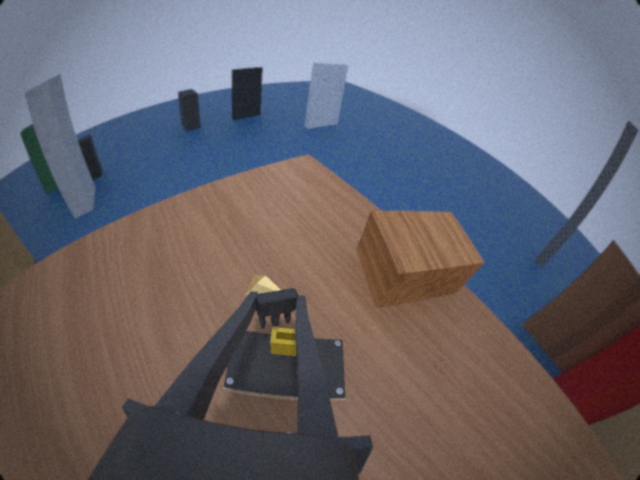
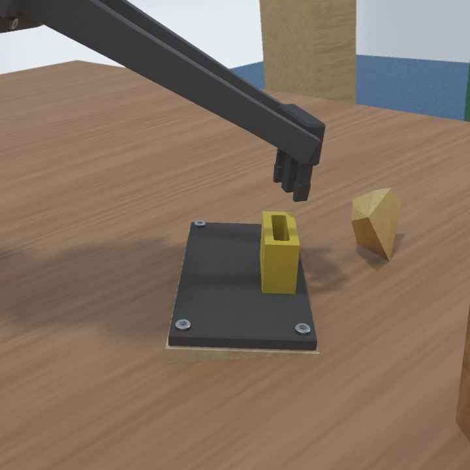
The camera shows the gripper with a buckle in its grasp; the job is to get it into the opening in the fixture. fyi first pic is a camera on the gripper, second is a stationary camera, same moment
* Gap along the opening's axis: 12.5 mm
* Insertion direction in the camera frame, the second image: [-0.03, 0.89, 0.45]
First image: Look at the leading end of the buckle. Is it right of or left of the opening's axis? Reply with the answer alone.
Left
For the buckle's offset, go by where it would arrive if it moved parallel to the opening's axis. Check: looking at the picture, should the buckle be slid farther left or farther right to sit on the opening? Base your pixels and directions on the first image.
Farther right
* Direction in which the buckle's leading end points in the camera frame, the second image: [-0.09, 0.86, 0.50]
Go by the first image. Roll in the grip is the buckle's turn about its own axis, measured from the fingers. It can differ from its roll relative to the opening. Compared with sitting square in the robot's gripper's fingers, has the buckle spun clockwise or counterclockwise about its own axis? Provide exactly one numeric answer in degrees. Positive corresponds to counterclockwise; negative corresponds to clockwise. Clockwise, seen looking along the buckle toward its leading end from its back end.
23
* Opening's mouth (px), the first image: (291, 336)
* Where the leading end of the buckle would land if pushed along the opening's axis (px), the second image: (287, 214)
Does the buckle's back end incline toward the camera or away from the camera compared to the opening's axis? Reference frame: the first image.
Away
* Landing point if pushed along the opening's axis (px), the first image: (274, 330)
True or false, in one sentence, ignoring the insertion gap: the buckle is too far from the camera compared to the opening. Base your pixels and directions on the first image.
True, it is too far from the camera.
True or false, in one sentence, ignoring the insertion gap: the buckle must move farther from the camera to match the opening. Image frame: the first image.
False, it must not move farther from the camera.
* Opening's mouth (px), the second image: (280, 227)
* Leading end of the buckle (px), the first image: (274, 323)
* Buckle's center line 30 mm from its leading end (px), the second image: (298, 130)
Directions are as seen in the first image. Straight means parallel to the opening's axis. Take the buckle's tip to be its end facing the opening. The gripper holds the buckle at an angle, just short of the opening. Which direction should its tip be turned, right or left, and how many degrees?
Right, 3 degrees
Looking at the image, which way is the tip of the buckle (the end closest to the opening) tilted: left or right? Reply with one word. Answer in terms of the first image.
left
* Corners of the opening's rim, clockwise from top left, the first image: (276, 331), (307, 334), (307, 341), (275, 338)
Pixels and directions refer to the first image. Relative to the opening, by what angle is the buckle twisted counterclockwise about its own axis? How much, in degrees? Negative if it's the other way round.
23
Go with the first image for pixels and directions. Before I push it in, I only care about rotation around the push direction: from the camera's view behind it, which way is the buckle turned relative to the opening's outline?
Counterclockwise
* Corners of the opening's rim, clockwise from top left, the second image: (271, 214), (285, 215), (290, 241), (273, 240)
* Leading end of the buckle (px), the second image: (289, 190)
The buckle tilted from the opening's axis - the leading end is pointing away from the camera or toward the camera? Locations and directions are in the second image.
Away
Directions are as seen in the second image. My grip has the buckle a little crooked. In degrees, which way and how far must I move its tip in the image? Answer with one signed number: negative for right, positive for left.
-4°
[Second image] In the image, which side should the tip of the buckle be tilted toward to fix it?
Right
